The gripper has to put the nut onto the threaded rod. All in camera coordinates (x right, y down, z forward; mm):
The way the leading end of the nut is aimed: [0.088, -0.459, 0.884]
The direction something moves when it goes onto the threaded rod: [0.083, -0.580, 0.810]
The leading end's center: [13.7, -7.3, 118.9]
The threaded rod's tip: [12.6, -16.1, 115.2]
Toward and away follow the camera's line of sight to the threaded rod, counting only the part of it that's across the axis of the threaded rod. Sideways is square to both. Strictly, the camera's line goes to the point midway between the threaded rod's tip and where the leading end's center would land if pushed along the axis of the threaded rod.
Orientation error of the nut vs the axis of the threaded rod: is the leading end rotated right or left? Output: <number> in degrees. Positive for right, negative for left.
0

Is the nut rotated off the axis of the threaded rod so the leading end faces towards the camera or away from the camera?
away

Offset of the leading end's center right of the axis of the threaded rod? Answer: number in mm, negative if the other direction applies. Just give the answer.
1

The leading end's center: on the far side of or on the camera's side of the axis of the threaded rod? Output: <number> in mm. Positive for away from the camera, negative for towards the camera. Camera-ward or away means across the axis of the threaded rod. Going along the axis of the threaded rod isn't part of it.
9
